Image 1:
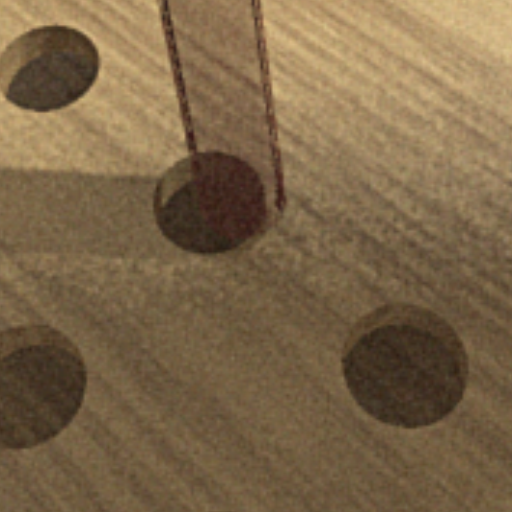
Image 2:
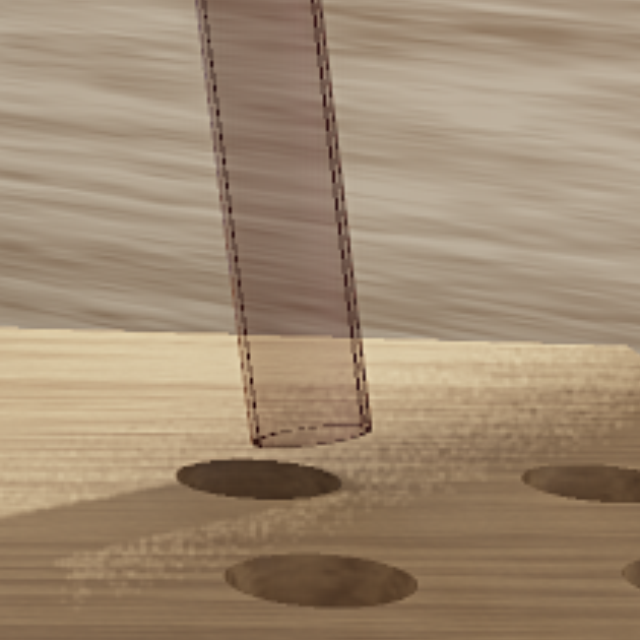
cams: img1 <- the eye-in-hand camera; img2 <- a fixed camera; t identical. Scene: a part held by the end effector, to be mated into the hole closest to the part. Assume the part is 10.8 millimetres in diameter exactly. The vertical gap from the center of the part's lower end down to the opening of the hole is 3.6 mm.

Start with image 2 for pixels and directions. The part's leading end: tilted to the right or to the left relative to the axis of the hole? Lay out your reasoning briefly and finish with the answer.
Leading end at (311, 436)
30 mm back along its center line: (270, 95)
If it were straight, that would be at (331, 95)
The difference has a component of 61.7 px to the left
At about 11.71 px/mm, that's 61.7 / 11.71 = 5.3 mm
Its rear end leans asin(5.3 / 30) = 10° that way, so its leading end points to the right
=> right

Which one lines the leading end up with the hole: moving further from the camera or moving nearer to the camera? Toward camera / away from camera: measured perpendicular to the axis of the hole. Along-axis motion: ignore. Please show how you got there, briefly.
Image 2: leading end at (311, 436), hole at (258, 478)
Image 1: leading end at (243, 202), hole at (209, 201)
Let g be the gap along the axis, d the offset away from image 2's camera, and s the offset to the right in image 2
s ≈ 4.4 mm
In image 2 it looks 4.0 mm out along the axis: 0.97 g + 0.24 d = 4.0
In image 1 it looks 4.1 mm across the axis (right is positive): 0.88 d + 0.48 s = 4.1
Solving: g = 3.6 mm, d = 2.3 mm
=> nearer

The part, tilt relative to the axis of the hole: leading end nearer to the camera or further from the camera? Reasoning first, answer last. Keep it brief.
If it were straight, the part would be seen about 77° from end-on
It's seen about 81° from end-on
Its rear end leans 81 - 77 = 4° further from the camera, so its leading end points nearer to the camera
=> nearer
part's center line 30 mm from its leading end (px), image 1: (214, 32)
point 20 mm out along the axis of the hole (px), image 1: (197, 121)
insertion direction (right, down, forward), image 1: [0.05, 0.63, 0.78]
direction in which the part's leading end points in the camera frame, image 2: [0.10, 0.98, 0.16]
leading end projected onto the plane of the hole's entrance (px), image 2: (309, 475)
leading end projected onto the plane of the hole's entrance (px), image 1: (244, 215)

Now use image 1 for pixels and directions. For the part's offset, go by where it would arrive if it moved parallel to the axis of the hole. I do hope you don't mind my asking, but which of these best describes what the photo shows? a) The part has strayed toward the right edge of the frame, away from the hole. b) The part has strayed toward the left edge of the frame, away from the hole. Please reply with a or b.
a

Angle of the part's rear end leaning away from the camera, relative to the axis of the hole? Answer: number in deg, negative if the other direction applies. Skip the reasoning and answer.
11

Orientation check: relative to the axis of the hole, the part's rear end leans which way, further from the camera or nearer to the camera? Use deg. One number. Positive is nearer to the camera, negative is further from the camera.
-11
